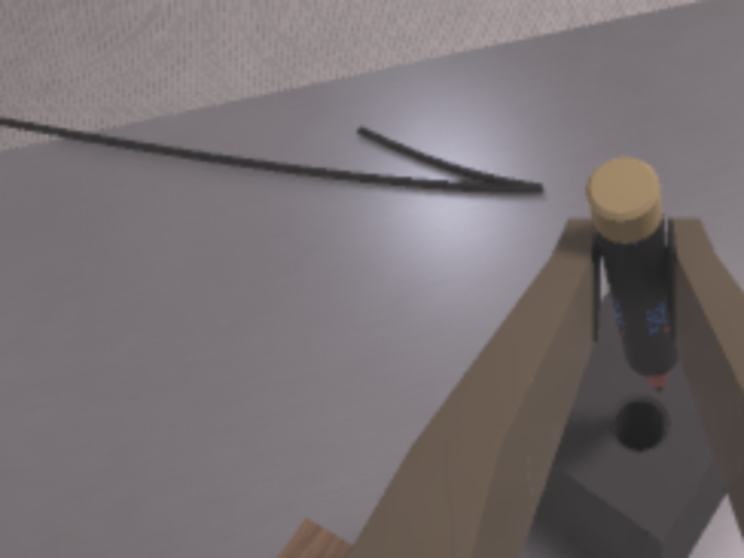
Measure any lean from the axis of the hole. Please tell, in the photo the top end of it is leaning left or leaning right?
left
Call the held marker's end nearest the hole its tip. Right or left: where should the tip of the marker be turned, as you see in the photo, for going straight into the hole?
left
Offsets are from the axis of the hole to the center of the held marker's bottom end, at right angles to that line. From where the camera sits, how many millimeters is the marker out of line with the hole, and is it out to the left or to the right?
5.4 mm, to the right
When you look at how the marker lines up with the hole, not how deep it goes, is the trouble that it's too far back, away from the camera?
Yes
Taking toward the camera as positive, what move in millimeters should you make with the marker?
4.1 mm
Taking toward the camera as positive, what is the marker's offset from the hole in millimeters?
-4.1 mm
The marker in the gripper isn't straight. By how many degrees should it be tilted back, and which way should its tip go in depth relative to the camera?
7°, tip toward the camera
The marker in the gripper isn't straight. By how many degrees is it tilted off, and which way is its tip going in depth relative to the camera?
7°, tip away from the camera
